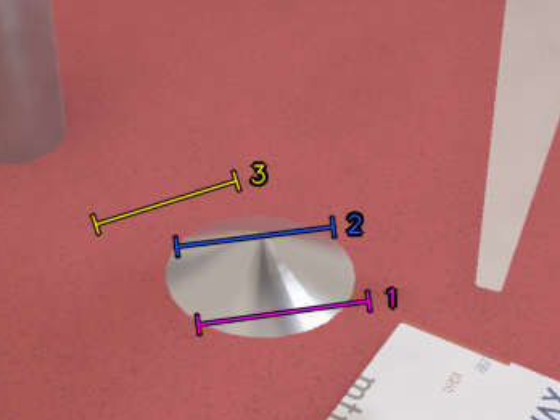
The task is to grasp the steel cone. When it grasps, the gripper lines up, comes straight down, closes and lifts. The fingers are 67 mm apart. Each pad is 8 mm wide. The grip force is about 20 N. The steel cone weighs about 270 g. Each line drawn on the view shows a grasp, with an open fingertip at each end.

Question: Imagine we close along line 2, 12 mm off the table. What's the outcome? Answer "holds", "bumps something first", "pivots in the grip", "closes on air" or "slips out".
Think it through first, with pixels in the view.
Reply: Open fingertips: [176, 246] and [333, 227]
Way in: clear.
The fingers overlap it by 7 mm from their tips.
They meet a corner or a slope.
That's too steep for friction to hold.
Answer: slips out
